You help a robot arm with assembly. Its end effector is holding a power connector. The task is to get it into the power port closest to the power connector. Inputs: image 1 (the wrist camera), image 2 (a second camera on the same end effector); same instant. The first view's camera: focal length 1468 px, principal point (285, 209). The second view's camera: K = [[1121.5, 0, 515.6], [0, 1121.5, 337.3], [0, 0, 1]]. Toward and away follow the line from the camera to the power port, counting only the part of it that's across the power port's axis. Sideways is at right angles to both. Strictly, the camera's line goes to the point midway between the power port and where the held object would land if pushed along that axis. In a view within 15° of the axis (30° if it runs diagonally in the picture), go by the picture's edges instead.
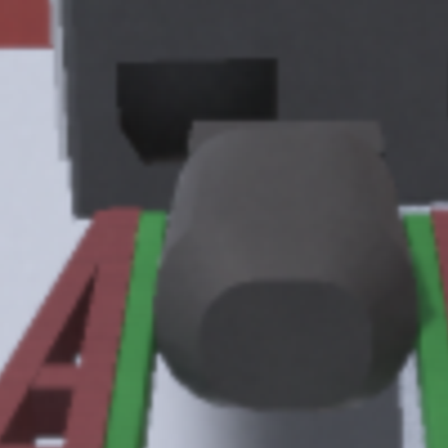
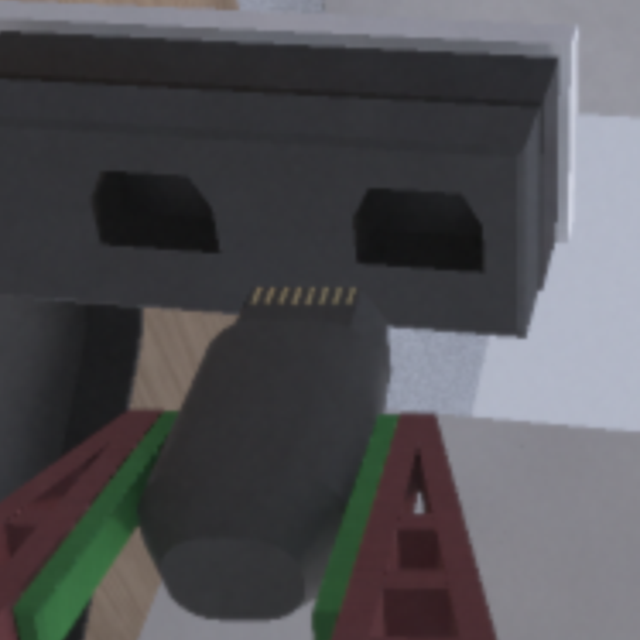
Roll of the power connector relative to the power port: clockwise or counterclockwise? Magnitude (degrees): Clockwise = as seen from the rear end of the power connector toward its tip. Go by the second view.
0°

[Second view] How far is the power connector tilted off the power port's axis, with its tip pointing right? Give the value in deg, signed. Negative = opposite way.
-7

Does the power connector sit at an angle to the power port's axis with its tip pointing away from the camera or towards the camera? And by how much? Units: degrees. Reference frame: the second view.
4° away

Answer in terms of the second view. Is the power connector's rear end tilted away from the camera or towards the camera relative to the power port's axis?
towards

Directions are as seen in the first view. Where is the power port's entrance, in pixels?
(197, 112)

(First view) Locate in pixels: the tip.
(285, 178)

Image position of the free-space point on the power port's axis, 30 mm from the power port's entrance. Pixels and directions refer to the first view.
(221, 189)

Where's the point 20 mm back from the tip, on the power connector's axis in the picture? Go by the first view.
(285, 247)

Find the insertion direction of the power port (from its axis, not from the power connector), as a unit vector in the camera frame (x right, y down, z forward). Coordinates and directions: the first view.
[-0.13, -0.31, 0.94]

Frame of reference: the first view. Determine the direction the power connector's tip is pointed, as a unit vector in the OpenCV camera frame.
[0.00, -0.32, 0.95]

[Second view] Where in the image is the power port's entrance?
(417, 230)

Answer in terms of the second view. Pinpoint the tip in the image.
(312, 328)

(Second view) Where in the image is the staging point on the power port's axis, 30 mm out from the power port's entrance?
(359, 353)

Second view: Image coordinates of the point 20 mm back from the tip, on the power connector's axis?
(279, 433)

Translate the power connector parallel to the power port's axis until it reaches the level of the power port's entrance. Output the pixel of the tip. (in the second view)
(369, 224)

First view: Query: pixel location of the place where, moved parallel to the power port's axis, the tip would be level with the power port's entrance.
(256, 112)
